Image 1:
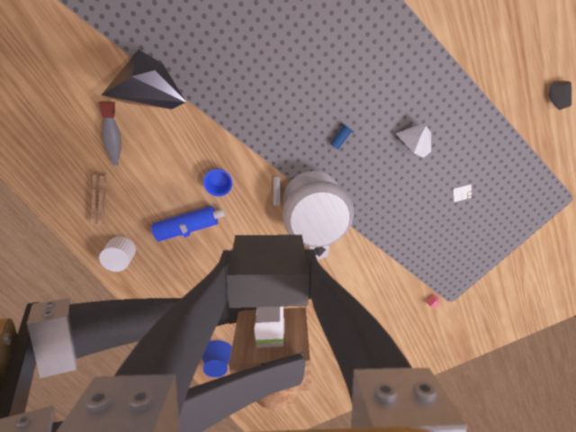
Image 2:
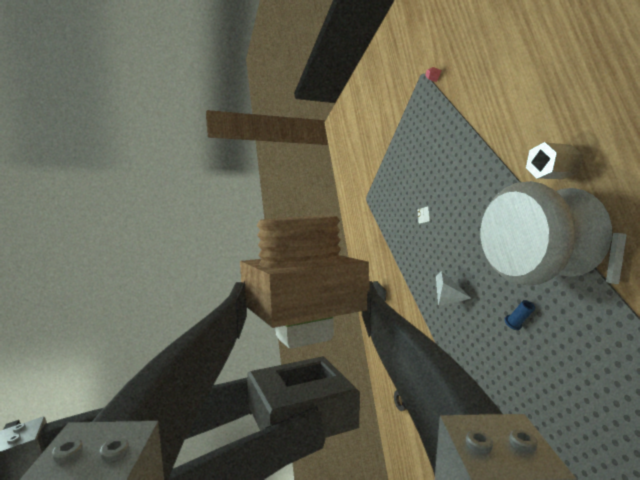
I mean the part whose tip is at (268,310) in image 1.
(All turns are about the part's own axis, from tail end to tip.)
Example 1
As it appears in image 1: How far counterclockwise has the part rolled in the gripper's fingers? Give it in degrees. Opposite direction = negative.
-24
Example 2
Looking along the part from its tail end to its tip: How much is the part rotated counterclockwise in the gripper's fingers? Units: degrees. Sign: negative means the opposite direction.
24
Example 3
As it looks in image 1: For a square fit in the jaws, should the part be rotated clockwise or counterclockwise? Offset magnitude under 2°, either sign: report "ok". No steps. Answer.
Counterclockwise
